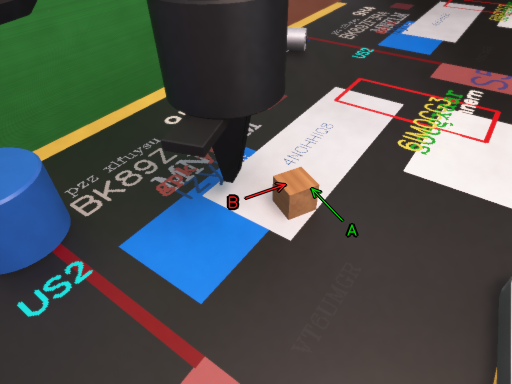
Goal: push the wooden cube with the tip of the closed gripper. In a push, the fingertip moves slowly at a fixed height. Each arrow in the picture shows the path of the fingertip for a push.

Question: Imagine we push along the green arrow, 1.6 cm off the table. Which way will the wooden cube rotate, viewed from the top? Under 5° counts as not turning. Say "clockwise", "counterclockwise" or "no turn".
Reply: counterclockwise

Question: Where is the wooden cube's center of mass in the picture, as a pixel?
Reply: (294, 192)
